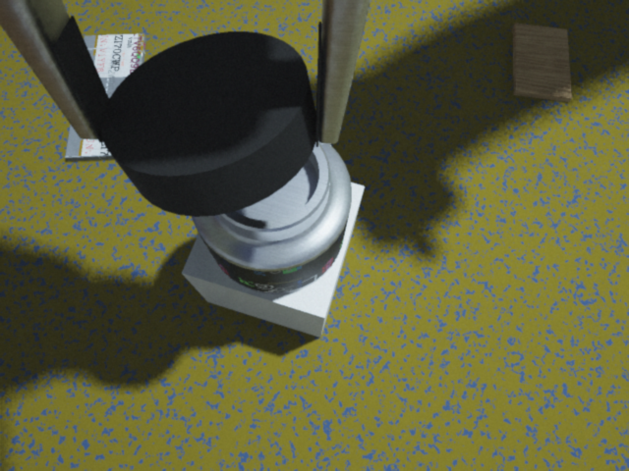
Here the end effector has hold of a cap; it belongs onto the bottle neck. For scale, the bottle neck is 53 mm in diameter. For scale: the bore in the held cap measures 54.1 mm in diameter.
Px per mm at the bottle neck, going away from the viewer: 2.1

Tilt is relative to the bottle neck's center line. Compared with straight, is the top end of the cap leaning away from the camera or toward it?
Away

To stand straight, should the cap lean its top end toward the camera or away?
toward
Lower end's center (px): (223, 139)

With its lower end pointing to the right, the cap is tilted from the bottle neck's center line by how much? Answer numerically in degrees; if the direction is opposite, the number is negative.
+7

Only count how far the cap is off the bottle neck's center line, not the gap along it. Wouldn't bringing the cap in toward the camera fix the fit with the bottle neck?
No

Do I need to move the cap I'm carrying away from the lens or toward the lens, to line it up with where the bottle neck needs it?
I need to move it away from the lens.
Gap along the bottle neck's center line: 51.6 mm
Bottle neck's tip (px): (267, 172)
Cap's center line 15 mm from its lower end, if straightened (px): (214, 108)
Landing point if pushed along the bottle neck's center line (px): (244, 209)
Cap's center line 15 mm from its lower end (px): (205, 100)
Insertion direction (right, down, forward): [-0.02, 0.37, 0.93]
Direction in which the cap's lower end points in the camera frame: [0.16, 0.56, 0.81]
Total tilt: 17°
